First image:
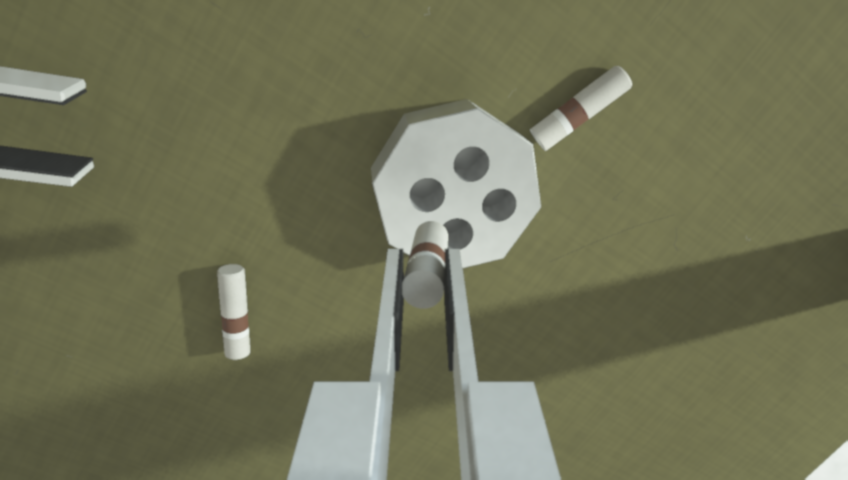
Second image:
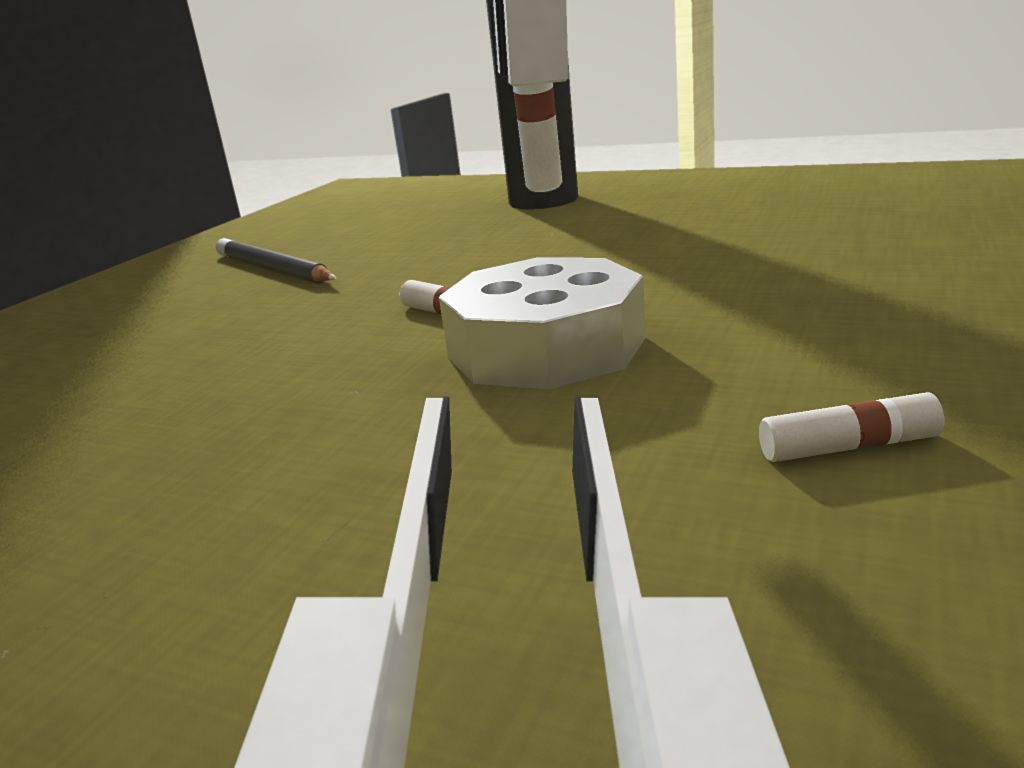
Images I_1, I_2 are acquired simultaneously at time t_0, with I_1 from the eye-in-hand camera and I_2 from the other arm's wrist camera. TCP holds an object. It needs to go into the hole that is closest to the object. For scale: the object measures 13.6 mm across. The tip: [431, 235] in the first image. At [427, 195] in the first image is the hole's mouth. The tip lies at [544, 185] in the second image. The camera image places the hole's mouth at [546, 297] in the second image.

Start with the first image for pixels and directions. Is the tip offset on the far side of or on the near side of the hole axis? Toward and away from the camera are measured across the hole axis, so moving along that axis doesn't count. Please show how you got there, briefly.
The first image: tip at [431, 235], hole at [427, 195]
The second image: tip at [544, 185], hole at [546, 297]
Let g be the gap along the axis, d the offset away from the first image's camera, and s the offset to the right in the first image
s ≈ -4.2 mm
In the first image it looks 16.1 mm out along the axis: 0.33 g + 0.94 d + 0.02 s = 16.1
In the second image it looks 40.9 mm out along the axis: 0.95 g + 0.16 d + 0.28 s = 40.9
Solving: g = 44.0 mm, d = 1.8 mm
So: far side
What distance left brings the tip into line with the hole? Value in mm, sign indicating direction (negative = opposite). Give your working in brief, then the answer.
Tip at [431, 235], hole at [427, 195]
Gap along the axis ≈ 44.3 mm
Pushed straight in, it lands at [419, 200]
Its miss has a component of 8.8 px left
Scale that way ≈ 2.08 px/mm
Offset = 8.8 / 2.08 = 4.2 mm
So: -4.2
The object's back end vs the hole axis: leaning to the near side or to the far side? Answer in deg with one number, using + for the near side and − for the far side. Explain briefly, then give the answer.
Tip at [431, 235]
50 mm back along its center line: [422, 287]
If it were straight, that would be at [450, 294]
The difference has a component of 14.5 px to the near side
At about 2.71 px/mm, that's 14.5 / 2.71 = 5.4 mm
Its back end leans asin(5.4 / 50) = 6° that way, so its tip points to the far side
So: +6
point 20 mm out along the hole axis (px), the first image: [432, 209]
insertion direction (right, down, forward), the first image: [-0.11, -0.39, 0.92]
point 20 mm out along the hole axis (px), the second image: [541, 247]
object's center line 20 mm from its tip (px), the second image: [538, 132]
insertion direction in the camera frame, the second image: [0.11, 0.90, 0.41]
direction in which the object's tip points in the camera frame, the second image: [0.13, 0.81, 0.58]
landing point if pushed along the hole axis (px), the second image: [554, 298]
